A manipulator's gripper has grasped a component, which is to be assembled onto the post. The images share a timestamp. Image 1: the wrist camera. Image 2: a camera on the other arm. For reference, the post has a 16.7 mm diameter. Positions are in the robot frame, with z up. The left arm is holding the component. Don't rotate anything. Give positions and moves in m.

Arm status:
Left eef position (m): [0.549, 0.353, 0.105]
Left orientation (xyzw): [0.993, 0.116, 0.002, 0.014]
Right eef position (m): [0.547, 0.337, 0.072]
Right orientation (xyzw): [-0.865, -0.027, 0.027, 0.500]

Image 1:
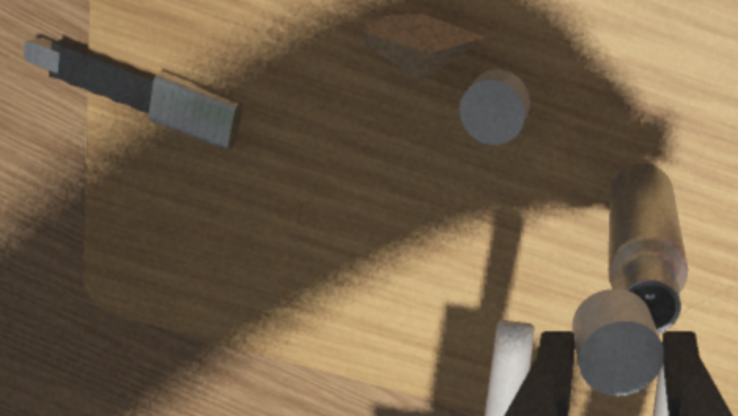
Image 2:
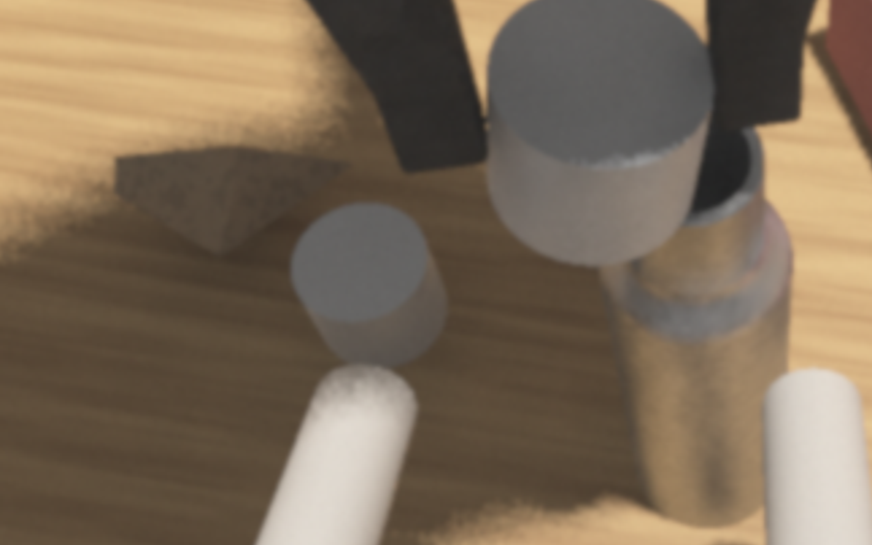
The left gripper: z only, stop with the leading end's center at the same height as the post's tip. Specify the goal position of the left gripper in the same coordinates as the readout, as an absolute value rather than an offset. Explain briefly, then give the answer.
Now at [0.549, 0.353, 0.105]
Move by [0.000, 0.000, -0.004]
x: 0.549 + 0.000 = 0.549
y: 0.353 + 0.000 = 0.353
z: 0.105 - 0.004 = 0.101
=> [0.549, 0.353, 0.101]
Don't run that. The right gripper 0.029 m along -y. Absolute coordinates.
[0.547, 0.308, 0.072]
